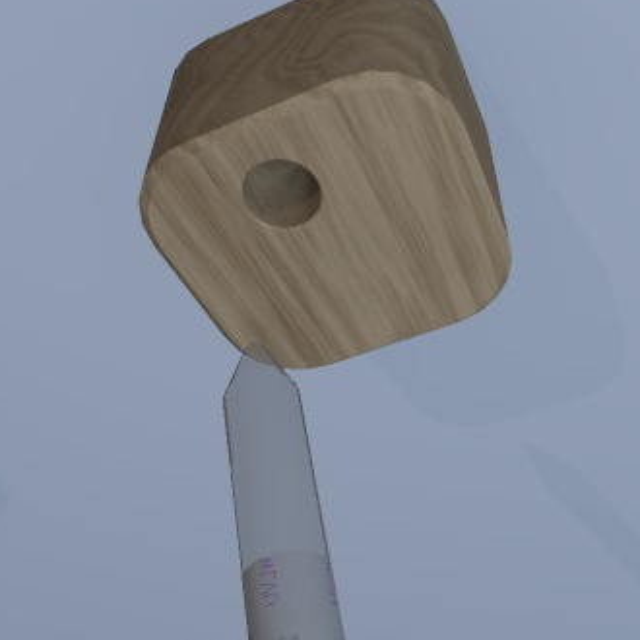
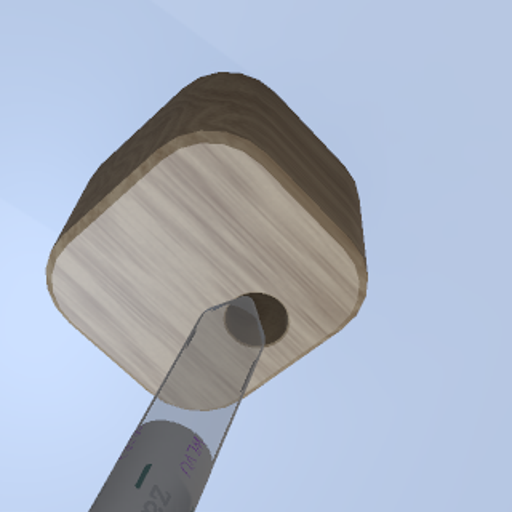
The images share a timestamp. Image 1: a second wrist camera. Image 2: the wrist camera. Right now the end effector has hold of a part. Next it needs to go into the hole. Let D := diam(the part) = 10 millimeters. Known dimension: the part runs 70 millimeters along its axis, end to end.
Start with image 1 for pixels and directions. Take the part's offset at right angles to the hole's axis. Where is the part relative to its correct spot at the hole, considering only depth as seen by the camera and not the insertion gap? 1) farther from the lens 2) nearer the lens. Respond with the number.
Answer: 1
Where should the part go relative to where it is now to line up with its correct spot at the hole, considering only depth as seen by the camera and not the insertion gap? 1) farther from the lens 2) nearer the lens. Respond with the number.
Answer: 2
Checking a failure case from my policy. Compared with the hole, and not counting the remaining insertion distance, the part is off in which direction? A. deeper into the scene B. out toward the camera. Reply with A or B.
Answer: A
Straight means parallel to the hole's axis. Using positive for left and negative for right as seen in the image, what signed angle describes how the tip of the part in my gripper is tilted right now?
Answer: 10°
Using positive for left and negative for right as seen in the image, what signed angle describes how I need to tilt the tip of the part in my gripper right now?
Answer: -10°
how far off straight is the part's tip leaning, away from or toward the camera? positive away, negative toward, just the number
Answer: -2°
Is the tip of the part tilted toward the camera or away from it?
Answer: toward
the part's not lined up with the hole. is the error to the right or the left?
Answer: to the left
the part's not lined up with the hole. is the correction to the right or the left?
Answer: to the right
